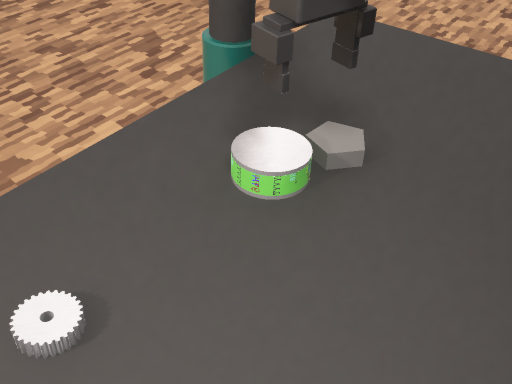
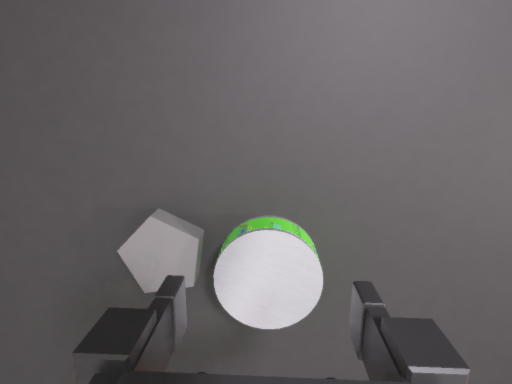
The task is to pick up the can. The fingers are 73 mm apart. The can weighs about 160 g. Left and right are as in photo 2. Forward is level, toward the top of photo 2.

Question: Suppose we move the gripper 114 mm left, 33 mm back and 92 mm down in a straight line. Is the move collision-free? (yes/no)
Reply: yes
